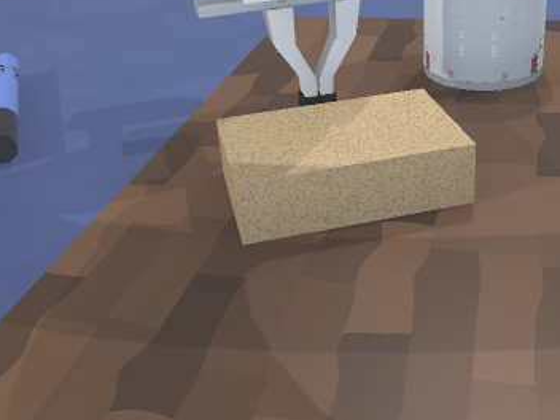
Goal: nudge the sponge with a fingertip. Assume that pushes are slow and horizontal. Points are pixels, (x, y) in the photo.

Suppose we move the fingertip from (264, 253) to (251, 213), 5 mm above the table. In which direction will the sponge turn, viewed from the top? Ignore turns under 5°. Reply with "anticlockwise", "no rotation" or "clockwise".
clockwise

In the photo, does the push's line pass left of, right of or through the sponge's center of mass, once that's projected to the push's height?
Left of it

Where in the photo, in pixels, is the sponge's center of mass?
(341, 159)

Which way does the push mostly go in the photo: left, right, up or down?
up
